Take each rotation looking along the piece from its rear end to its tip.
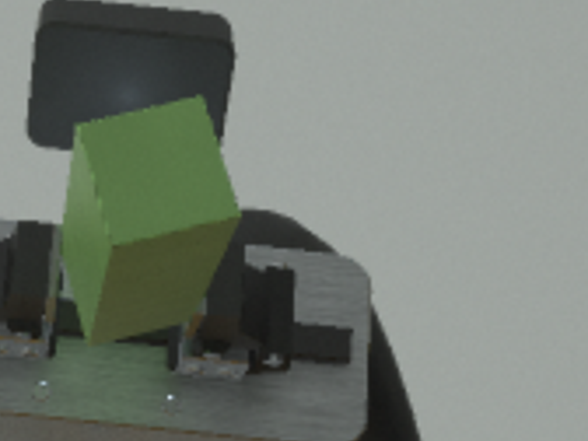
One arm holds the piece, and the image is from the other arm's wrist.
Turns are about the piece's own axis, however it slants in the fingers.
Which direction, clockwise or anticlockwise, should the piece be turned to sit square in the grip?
anticlockwise
